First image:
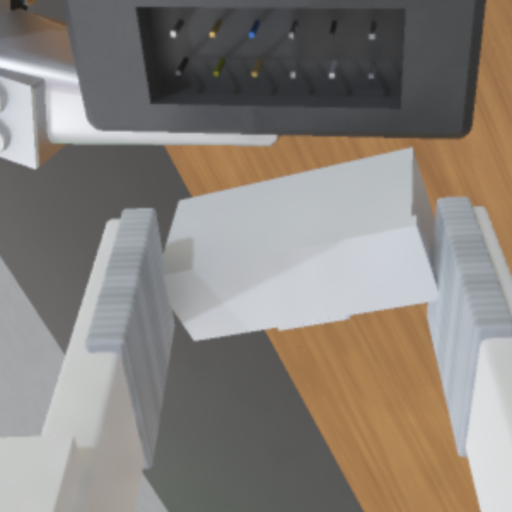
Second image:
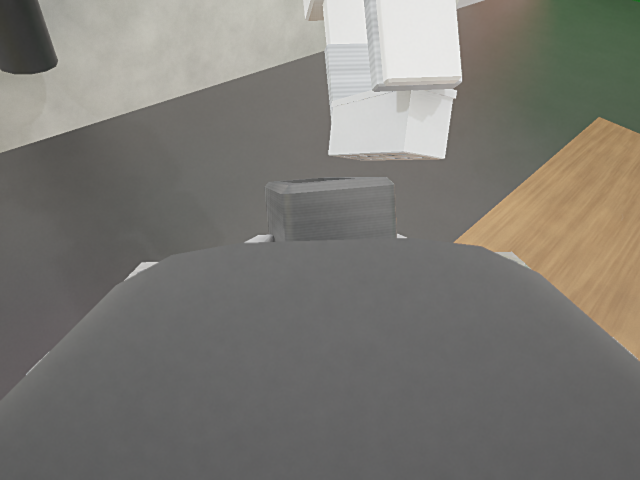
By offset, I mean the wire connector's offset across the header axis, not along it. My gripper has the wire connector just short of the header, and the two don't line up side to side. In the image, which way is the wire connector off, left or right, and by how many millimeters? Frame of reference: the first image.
Right, 12 mm
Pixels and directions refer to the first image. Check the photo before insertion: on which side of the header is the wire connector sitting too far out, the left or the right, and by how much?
The right, 12 mm
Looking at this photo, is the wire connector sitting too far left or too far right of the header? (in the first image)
It's sitting too far right.
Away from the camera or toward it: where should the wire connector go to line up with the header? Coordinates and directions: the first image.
Toward it
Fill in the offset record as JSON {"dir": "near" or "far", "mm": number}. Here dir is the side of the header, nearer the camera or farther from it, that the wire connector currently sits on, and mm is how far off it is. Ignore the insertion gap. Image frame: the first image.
{"dir": "far", "mm": 20}
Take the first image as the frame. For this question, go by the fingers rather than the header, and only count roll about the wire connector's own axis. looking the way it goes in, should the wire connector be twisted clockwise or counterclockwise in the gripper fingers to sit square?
clockwise
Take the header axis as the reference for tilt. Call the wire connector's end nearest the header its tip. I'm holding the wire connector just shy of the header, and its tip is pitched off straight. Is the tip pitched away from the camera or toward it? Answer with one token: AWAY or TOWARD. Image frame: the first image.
TOWARD
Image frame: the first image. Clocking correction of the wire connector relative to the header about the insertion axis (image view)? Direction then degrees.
CW 17 deg
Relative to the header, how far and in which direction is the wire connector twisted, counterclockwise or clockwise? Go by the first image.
It's twisted 17° counterclockwise.
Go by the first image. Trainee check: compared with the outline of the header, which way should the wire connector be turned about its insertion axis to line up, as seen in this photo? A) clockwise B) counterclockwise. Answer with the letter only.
A
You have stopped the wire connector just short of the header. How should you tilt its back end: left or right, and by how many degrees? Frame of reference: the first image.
Left, 3°
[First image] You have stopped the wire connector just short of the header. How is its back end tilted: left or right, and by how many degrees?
Right, 3°
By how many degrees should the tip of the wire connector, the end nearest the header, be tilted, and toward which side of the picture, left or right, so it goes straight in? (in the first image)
3° to the right
